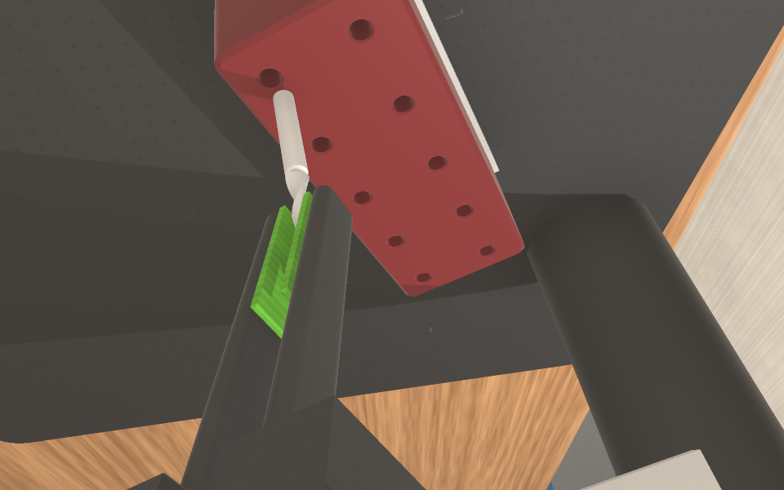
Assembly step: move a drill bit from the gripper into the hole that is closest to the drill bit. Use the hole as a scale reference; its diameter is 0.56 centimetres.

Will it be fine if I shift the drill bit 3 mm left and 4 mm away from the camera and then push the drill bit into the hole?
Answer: No. That move goes the wrong way. Shift the drill bit 3 mm left and 4 mm towards the camera. Then guide it straight in.
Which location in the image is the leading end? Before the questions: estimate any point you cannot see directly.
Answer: (283,97)
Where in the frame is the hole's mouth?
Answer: (270,79)
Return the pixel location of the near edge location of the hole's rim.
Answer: (269,69)
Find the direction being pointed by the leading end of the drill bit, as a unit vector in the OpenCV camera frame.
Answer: [-0.22, -0.73, 0.65]
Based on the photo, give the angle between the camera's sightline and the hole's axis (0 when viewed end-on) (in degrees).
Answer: 34.4°
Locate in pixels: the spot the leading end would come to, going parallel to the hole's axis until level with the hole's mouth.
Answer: (282,93)
